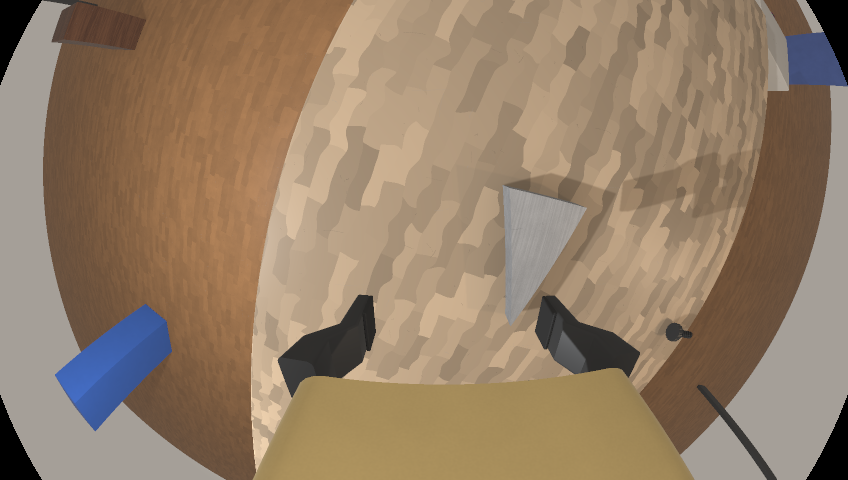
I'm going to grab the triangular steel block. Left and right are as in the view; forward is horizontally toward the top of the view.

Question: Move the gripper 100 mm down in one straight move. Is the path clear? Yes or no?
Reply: No

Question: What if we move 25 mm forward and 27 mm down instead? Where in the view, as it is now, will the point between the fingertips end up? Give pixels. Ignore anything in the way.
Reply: (456, 250)

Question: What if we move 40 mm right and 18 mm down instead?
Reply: (523, 297)

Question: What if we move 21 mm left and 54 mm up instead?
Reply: (409, 398)

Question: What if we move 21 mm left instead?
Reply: (417, 316)

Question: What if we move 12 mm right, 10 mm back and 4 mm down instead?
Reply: (479, 328)

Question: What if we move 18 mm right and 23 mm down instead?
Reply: (486, 294)

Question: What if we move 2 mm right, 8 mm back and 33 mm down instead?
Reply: (456, 298)

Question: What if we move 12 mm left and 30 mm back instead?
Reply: (434, 361)
